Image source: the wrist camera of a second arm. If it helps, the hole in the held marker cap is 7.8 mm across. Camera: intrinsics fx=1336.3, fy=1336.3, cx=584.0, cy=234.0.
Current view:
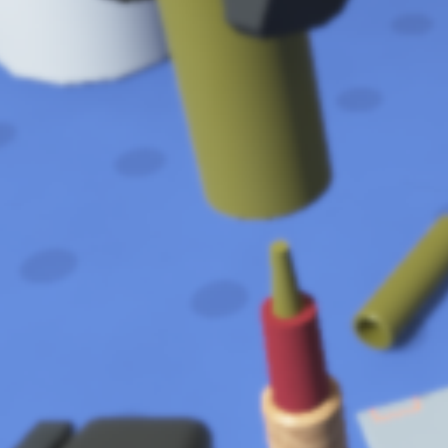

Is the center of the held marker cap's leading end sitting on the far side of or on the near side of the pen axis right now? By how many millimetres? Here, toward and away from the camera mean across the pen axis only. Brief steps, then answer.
Leading end at (269, 185), pen at (279, 246)
Gap along the axis ≈ 14.8 mm
Pushed straight on, it lands at (289, 316)
Its miss has a component of 70.9 px to the near side
Scale that way ≈ 6.88 px/mm
Offset = 70.9 / 6.88 = 10.3 mm
Answer: 10.3 mm to the near side
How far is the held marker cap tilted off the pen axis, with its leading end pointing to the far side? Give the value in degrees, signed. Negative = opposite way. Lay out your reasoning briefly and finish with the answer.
If it were straight, the held marker cap would be seen about 54° from end-on
It's seen about 56° from end-on
Its back end leans 56 - 54 = 2° to the far side, so its leading end points to the near side
Answer: -2
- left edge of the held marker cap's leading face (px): (204, 196)
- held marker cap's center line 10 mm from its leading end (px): (248, 81)
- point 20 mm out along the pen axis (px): (252, 67)
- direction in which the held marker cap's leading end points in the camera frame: [0.02, 0.79, 0.61]
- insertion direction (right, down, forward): [-0.03, 0.78, 0.63]
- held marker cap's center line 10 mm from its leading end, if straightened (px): (254, 83)
